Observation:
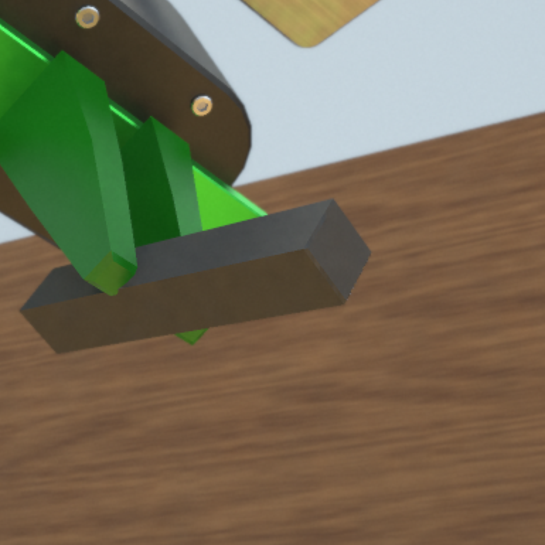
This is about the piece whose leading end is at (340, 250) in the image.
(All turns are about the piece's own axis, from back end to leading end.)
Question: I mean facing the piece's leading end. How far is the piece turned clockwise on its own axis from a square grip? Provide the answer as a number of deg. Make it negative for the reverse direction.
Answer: 18
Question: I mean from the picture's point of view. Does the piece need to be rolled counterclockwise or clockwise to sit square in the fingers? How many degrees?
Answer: 18° counterclockwise
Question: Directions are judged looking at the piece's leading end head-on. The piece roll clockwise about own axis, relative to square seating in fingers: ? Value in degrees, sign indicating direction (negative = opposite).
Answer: 18
